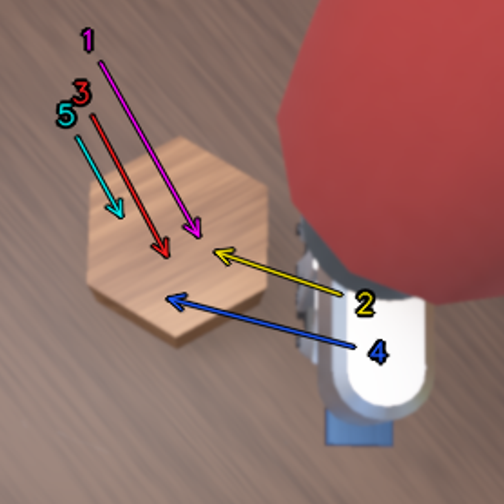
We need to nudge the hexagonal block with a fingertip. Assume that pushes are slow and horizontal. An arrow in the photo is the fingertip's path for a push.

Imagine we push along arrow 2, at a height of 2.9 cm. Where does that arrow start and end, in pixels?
From (340, 294) to (216, 252)

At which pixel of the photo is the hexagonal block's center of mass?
(178, 246)

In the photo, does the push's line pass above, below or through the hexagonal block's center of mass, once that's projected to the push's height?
Through it

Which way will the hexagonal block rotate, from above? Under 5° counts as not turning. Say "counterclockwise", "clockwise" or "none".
none
